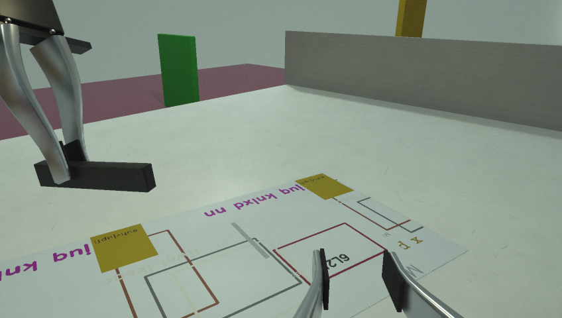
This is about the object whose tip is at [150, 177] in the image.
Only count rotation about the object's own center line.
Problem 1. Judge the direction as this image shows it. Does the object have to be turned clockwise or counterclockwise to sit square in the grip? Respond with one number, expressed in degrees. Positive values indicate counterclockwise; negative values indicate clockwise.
-14
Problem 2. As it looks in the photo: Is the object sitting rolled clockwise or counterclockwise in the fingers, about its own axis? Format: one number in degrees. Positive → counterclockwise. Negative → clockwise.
14
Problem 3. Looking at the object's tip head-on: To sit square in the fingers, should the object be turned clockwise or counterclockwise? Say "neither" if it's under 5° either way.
Clockwise
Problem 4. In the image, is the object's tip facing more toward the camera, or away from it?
Toward
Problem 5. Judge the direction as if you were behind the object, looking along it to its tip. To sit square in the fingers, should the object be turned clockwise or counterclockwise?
Counterclockwise
